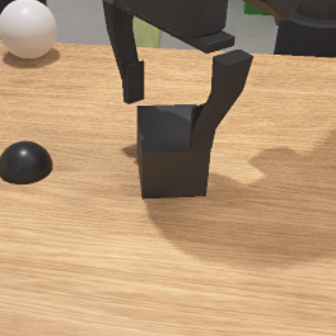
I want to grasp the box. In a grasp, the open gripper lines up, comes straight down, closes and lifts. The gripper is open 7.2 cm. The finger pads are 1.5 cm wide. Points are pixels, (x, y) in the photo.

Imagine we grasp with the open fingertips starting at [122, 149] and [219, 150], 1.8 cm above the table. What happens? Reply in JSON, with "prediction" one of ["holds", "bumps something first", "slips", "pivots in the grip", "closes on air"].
{"prediction": "holds"}
